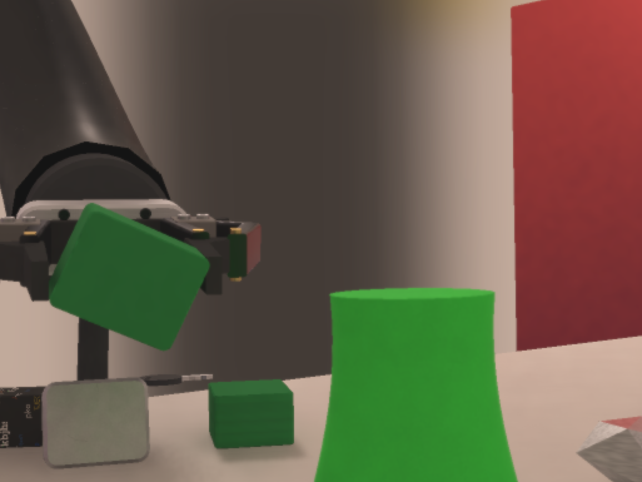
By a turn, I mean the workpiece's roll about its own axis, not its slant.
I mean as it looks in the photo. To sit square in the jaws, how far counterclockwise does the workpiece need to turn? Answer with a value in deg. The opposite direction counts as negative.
25
